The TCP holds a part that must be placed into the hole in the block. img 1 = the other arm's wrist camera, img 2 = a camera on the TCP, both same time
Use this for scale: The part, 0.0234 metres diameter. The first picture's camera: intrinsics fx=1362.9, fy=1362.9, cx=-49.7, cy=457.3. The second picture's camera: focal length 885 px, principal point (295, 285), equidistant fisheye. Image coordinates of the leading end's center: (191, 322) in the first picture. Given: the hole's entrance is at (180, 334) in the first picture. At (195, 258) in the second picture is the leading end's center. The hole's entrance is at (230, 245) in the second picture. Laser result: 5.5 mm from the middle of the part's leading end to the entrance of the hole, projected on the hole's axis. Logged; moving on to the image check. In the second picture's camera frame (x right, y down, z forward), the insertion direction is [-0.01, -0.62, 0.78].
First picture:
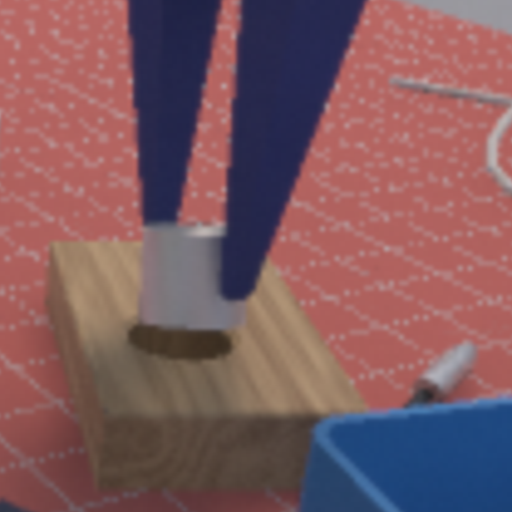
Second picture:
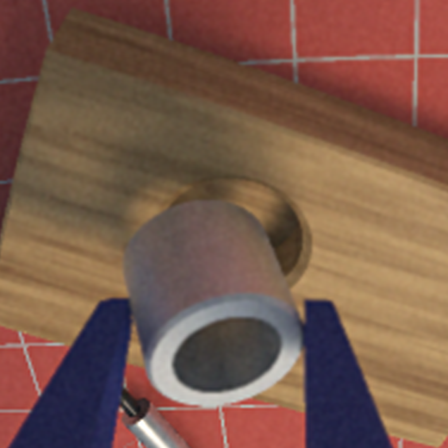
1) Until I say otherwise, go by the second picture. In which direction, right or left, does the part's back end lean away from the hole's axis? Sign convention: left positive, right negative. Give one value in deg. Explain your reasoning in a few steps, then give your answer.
Leading end at (195, 258)
20 mm back along its center line: (226, 352)
If it were straight, that would be at (184, 344)
The difference has a component of 42.2 px right
At about 7.11 px/mm, that's 42.2 / 7.11 = 5.9 mm
Its back end leans asin(5.9 / 20) = 17° that way, so its leading end points left
=> -17
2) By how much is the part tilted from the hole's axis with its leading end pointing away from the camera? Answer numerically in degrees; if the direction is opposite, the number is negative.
-5
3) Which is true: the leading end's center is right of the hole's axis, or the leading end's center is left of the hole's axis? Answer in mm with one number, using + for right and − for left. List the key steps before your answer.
Leading end at (195, 258), hole at (230, 245)
Gap along the axis ≈ 5.5 mm
Pushed straight in, it lands at (198, 238)
Its miss has a component of 32.8 px left
Scale that way ≈ 6.15 px/mm
Offset = 32.8 / 6.15 = 5.3 mm
=> -5.3
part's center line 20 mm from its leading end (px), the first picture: (196, 230)
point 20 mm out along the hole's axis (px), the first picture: (191, 251)
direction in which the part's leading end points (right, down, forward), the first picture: [-0.02, 0.97, 0.23]
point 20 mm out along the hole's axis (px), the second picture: (224, 326)
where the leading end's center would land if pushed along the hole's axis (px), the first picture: (188, 344)
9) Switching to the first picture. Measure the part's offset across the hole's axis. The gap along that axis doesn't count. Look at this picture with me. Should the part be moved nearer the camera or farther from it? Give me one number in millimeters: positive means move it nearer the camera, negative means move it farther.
-5.0 mm
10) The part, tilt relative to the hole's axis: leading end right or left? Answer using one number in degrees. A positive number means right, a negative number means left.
4
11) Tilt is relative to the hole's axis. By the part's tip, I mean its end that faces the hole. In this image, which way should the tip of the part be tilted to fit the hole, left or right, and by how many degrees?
Left, 4 degrees
